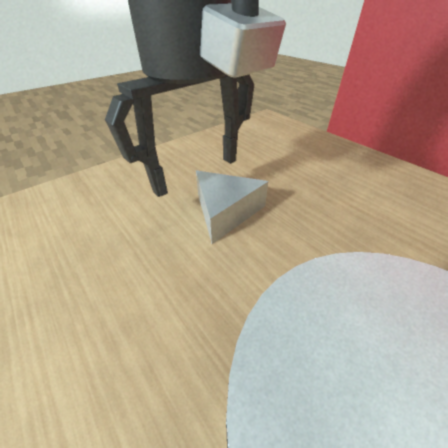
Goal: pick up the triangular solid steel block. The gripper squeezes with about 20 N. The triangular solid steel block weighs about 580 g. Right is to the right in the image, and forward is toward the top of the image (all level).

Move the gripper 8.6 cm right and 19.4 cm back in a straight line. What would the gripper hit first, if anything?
The triangular solid steel block
